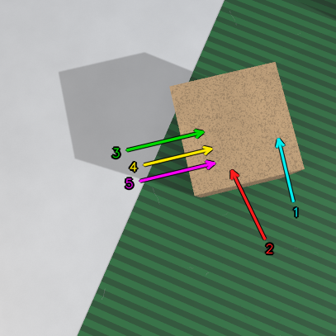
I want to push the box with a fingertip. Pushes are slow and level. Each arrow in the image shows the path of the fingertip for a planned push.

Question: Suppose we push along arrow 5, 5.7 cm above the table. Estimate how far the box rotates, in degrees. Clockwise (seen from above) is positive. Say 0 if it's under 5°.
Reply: -18

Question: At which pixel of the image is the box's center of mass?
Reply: [233, 138]

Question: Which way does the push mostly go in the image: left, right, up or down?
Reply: right

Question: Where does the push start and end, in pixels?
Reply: From [140, 180] to [213, 163]
